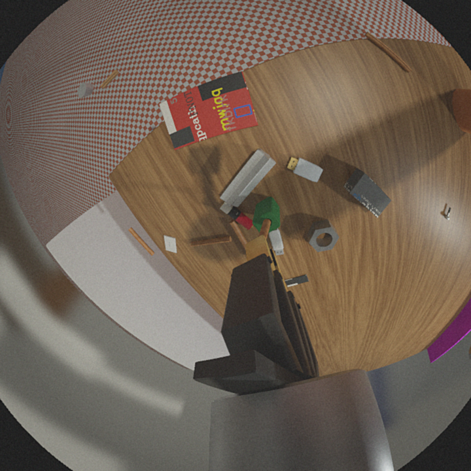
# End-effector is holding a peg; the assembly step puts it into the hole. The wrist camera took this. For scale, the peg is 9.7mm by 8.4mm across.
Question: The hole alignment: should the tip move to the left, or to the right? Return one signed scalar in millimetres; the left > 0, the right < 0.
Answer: -1
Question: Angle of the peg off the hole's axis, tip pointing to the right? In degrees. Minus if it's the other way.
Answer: 6
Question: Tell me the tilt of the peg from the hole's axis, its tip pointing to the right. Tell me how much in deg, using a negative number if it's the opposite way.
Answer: 6
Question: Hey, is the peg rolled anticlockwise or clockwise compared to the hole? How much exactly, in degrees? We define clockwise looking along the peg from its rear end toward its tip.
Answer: Hard to tell from this view: somewhere between 13° clockwise and 19° anticlockwise. A closer look or another angle would help.
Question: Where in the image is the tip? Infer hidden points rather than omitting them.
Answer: [267, 222]
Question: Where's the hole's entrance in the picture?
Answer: [267, 221]
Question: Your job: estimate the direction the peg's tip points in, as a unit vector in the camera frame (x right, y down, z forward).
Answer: [0.30, -0.56, 0.77]
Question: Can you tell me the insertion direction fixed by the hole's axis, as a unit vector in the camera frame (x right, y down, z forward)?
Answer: [0.19, -0.57, 0.80]
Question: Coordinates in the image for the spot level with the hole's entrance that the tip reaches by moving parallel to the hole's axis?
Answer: [267, 221]
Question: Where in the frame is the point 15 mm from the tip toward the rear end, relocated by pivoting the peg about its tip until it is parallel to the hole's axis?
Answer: [266, 229]
